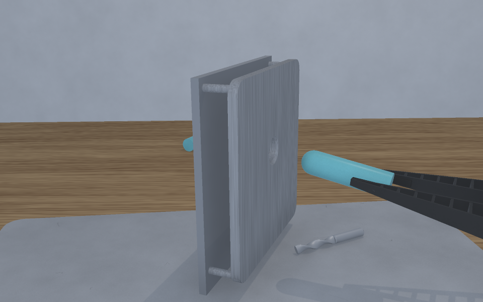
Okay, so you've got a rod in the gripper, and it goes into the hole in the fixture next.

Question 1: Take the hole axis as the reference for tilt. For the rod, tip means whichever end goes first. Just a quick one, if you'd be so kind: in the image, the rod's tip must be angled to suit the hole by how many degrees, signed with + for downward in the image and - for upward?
+10°

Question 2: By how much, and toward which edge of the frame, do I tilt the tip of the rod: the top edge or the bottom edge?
10° toward the bottom edge

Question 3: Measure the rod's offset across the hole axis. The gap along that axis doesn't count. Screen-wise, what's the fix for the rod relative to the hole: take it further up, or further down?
Take it further up on the screen.

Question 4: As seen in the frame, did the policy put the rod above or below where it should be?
Below

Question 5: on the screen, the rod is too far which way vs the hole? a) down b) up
a
